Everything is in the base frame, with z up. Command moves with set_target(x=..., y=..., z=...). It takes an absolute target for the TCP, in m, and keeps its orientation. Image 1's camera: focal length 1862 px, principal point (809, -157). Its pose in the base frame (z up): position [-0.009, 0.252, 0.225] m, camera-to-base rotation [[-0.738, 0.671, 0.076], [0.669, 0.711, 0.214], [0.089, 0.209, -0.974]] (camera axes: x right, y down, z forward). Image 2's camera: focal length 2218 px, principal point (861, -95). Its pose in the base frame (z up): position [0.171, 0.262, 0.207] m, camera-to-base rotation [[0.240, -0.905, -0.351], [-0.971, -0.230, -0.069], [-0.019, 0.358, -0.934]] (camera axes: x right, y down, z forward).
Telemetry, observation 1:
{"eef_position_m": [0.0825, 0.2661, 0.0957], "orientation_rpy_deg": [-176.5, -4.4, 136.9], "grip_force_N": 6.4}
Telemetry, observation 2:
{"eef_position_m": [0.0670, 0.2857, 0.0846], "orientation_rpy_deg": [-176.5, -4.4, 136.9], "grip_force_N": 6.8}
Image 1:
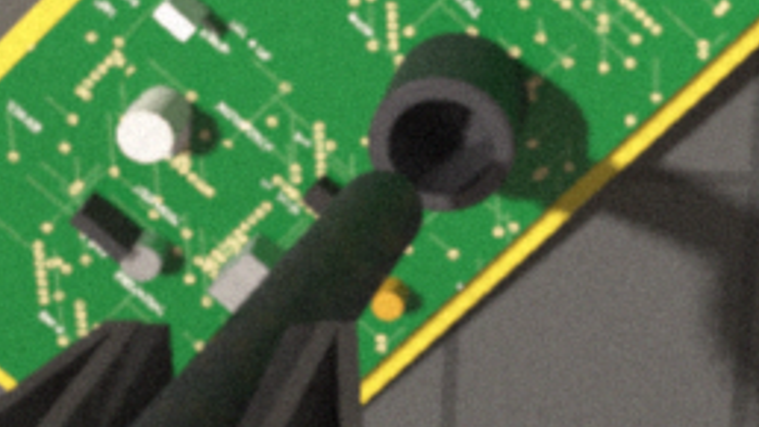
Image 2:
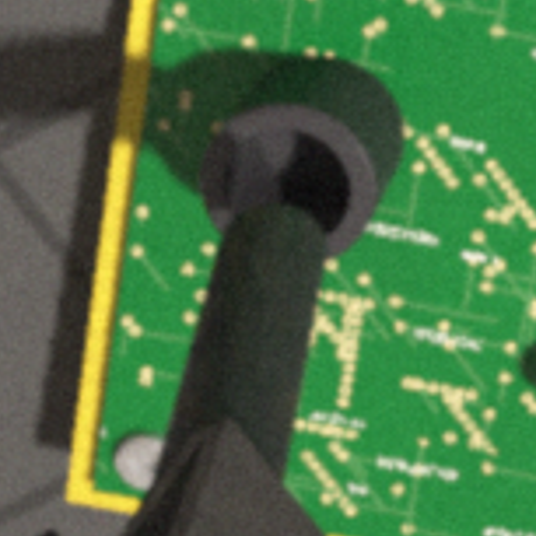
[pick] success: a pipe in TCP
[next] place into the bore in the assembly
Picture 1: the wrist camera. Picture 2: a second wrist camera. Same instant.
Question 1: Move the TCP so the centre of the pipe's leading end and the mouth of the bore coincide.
set_target(x=0.0633, y=0.2883, z=0.0680)
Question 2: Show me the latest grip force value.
6.8 N
